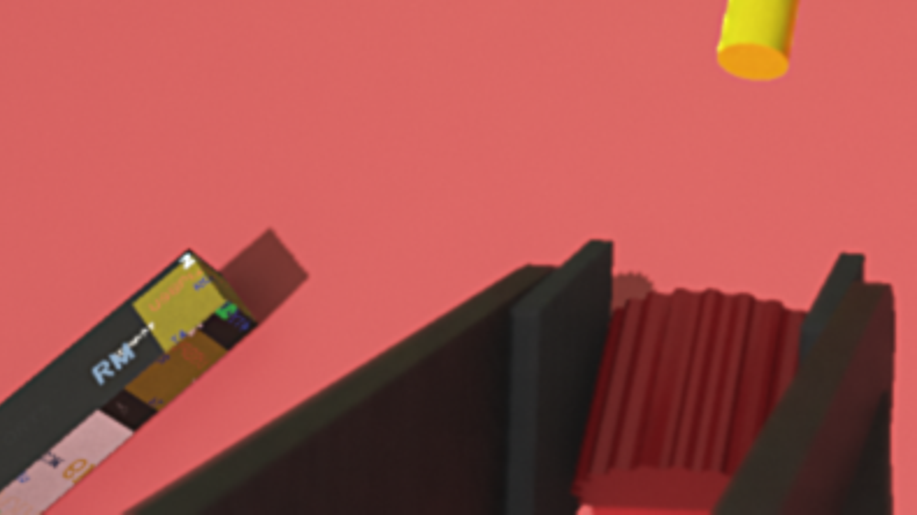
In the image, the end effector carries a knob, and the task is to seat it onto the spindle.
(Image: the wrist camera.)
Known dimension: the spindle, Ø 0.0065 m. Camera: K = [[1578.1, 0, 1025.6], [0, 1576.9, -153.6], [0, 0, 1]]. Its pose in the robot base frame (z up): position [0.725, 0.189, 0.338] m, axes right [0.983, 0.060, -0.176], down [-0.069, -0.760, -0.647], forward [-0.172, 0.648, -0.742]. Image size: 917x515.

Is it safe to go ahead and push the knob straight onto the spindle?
No. Shift the knob 2.0 mm left and 1.4 mm away from the camera. Then guide it straight on.
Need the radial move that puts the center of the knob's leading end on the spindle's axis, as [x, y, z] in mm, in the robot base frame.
[-2.4, 0.0, -0.5]
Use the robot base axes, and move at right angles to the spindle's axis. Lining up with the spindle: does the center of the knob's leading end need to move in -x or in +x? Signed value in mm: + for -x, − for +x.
2.4
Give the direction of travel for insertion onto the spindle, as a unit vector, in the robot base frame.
[0.00, 1.00, 0.02]
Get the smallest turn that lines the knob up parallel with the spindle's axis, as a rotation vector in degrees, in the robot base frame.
[0, 0, 0]
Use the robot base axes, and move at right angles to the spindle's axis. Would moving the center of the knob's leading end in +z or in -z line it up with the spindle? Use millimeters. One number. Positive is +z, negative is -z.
-0.5
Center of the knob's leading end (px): x=725, y=335
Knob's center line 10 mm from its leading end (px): x=702, y=463
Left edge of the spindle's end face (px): x=717, y=56
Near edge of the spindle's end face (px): x=755, y=43
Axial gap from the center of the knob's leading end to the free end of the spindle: 25.7 mm
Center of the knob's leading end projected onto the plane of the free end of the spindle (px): x=776, y=57
